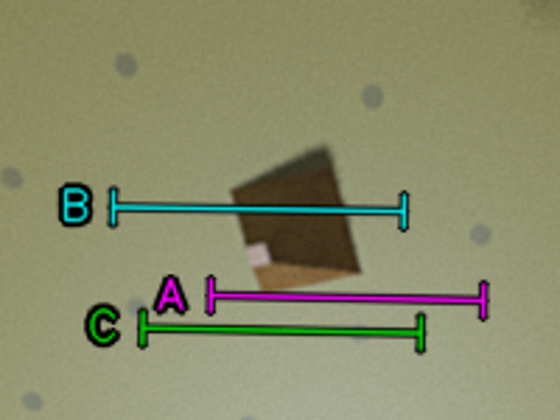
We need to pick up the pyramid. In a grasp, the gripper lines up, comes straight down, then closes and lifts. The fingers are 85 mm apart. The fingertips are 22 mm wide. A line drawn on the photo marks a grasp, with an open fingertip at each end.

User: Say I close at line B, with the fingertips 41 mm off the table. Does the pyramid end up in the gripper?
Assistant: Yes
